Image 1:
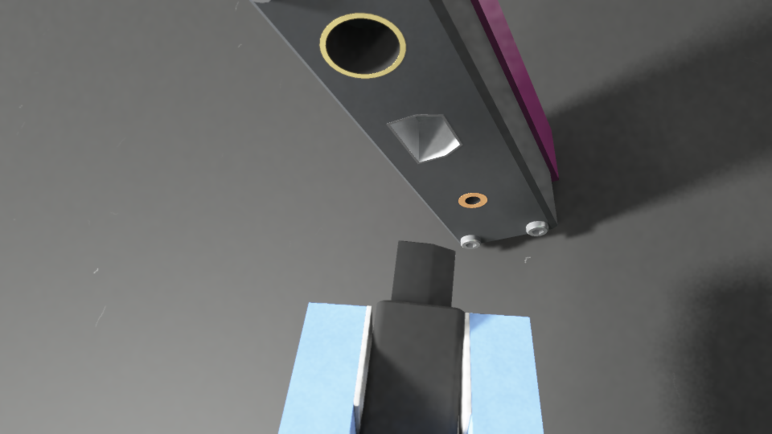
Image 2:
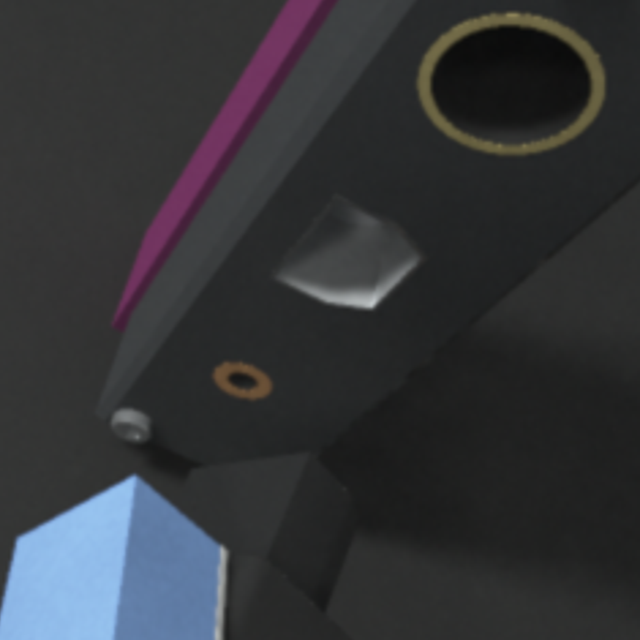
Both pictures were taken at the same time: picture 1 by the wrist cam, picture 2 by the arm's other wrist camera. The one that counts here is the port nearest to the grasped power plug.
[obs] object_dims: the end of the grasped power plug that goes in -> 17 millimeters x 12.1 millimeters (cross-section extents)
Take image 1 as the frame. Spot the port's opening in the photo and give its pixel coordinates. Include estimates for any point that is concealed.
[427, 137]

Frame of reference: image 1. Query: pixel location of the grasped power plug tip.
[426, 257]

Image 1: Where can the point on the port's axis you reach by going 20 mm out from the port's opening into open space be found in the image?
[428, 206]

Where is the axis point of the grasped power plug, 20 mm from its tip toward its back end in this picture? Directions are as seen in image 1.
[417, 347]

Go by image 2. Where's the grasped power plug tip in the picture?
[283, 493]

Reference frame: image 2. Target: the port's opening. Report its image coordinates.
[350, 262]

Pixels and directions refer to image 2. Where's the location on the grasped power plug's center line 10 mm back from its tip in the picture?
[249, 572]

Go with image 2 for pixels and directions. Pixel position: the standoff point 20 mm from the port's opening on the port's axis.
[317, 398]

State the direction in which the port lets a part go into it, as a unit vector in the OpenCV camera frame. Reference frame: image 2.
[0.27, -0.81, 0.52]

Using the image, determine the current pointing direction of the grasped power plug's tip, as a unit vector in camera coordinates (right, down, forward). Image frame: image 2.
[0.39, -0.76, 0.51]

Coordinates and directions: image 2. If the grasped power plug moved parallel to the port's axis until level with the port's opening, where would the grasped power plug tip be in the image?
[341, 260]

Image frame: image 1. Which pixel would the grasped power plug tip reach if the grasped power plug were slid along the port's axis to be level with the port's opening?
[424, 139]

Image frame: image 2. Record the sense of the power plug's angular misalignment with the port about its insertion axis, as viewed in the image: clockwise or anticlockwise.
clockwise

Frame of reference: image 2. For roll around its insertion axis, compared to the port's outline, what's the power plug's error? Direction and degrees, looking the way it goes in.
Clockwise 26°

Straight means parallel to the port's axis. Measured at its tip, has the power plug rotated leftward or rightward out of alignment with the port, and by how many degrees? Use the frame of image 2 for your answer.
Rightward, 8°

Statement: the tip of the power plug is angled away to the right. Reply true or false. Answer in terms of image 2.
true
